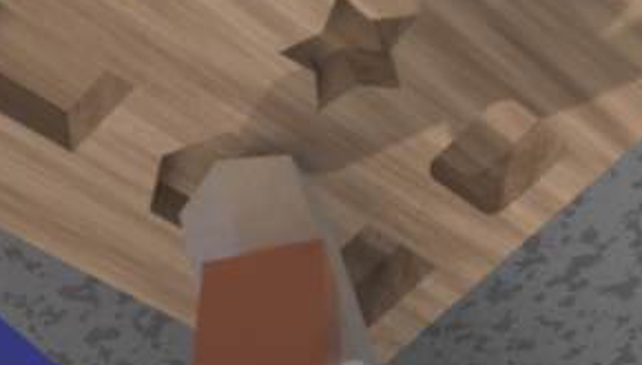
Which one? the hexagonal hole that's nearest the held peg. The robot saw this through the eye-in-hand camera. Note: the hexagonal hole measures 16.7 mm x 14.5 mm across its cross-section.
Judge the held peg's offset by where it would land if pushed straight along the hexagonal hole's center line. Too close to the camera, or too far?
Too close.
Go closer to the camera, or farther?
Farther.
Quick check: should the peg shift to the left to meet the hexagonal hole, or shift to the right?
It should shift to the left.
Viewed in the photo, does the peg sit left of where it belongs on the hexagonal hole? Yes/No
No
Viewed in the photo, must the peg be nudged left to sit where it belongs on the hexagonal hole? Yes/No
Yes
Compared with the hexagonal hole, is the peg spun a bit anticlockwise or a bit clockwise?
clockwise
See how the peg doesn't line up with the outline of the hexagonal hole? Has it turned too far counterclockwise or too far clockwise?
clockwise
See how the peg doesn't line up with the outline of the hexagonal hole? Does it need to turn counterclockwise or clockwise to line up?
counterclockwise
